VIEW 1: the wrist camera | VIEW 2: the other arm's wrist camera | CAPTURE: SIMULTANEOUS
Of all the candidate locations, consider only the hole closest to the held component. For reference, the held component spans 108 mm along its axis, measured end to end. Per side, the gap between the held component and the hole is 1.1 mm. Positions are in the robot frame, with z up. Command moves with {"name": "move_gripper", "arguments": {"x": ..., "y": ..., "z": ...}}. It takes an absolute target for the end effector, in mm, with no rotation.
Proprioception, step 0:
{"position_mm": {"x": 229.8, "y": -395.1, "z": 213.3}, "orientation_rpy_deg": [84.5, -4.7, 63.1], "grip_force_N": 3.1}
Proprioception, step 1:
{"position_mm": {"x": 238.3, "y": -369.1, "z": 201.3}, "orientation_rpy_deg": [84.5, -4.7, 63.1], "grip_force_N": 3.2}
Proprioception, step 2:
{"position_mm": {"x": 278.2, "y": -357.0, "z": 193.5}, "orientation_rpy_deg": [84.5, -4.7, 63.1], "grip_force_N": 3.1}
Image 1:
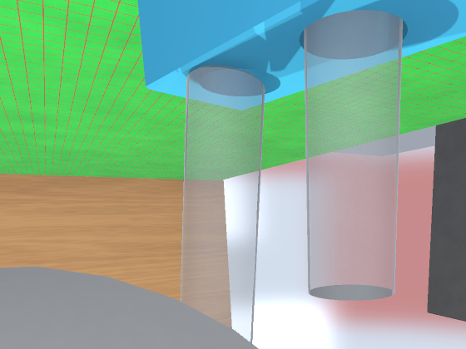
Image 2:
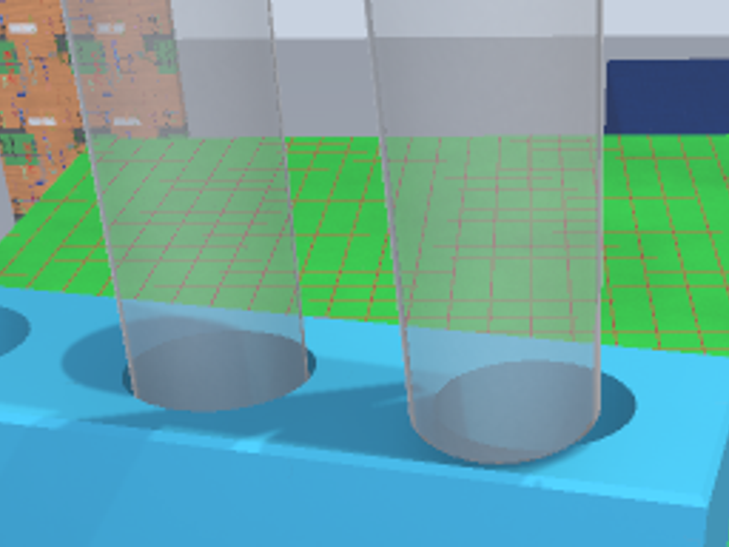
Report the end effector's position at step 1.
{"x": 238.3, "y": -369.1, "z": 201.3}

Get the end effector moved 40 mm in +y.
{"name": "move_gripper", "arguments": {"x": 278.2, "y": -317.0, "z": 193.5}}

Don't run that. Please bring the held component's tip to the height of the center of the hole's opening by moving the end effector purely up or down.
{"name": "move_gripper", "arguments": {"x": 278.2, "y": -357.0, "z": 192.1}}
